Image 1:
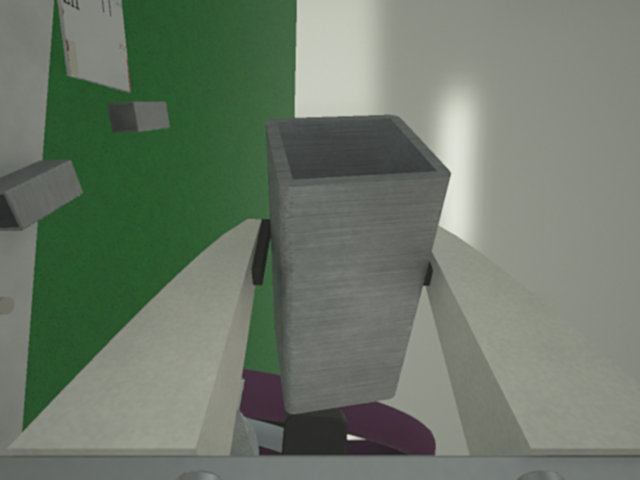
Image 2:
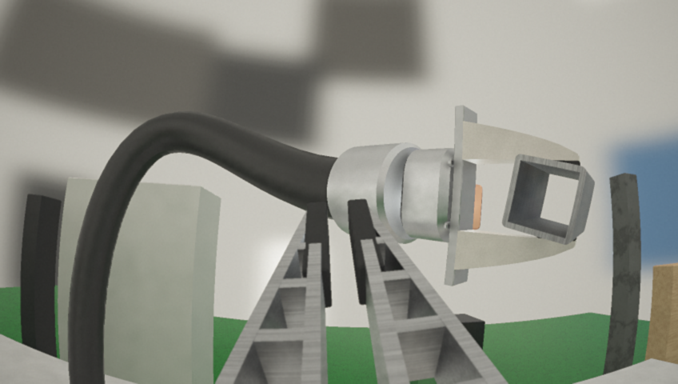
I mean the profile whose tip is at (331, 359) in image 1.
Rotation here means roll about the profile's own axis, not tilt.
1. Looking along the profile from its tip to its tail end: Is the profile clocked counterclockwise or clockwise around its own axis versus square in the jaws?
clockwise
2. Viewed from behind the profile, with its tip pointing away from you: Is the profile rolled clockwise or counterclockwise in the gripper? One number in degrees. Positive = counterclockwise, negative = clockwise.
10
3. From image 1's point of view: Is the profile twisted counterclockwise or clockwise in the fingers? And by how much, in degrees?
10 degrees counterclockwise
